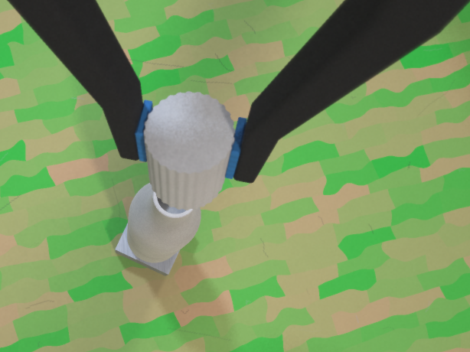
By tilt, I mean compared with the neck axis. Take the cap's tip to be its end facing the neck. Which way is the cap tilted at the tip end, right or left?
Right
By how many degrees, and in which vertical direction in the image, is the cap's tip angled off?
9° down
